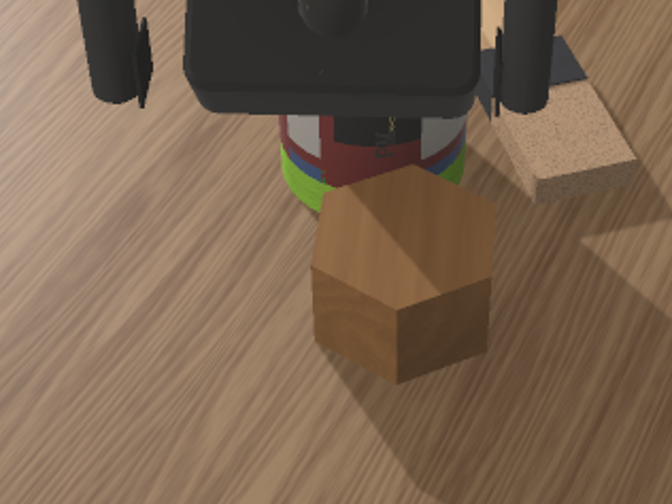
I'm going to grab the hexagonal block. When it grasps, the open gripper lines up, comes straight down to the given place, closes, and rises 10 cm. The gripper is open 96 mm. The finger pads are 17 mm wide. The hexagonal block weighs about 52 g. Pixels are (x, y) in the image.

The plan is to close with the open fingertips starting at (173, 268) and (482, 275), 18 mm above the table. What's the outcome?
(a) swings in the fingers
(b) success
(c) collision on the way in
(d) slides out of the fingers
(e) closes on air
c
